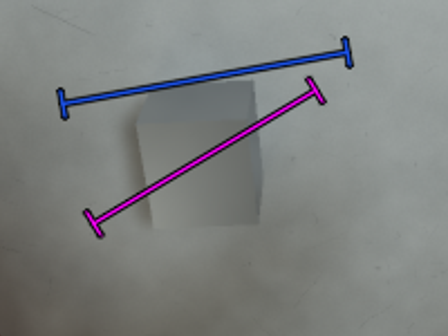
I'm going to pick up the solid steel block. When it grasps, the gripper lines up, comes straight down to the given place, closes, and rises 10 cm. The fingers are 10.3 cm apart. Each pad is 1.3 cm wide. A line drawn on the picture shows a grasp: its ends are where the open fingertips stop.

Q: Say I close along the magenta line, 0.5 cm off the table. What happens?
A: It's held firmly, and lifts cleanly.
